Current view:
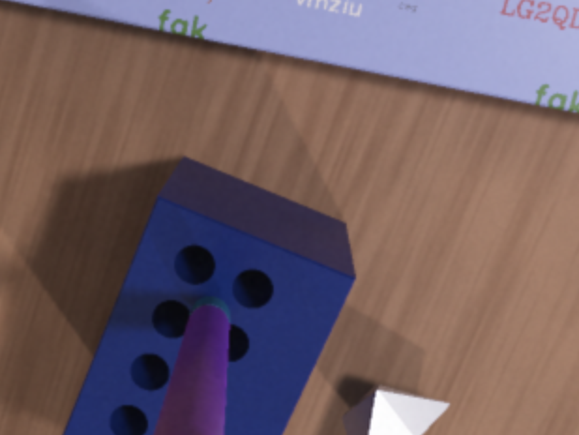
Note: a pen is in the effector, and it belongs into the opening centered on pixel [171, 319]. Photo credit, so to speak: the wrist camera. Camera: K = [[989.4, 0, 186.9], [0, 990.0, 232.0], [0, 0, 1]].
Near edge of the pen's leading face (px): (214, 301)
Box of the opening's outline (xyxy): [151, 300, 192, 338]
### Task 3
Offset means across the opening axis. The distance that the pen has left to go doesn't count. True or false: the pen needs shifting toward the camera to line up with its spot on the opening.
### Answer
False
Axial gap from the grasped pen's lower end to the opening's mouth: 1.7 mm
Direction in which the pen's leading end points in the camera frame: [0.05, -0.07, 1.00]
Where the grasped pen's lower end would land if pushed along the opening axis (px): (211, 311)
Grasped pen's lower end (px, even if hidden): (210, 314)
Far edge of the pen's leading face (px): (205, 328)
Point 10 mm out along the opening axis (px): (165, 335)
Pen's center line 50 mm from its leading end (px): (201, 363)
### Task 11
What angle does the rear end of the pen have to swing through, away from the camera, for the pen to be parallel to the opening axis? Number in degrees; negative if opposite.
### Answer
+11
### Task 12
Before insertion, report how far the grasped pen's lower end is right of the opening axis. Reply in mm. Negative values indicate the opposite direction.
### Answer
+7.3
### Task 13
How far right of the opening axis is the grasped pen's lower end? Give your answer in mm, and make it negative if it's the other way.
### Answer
+7.3
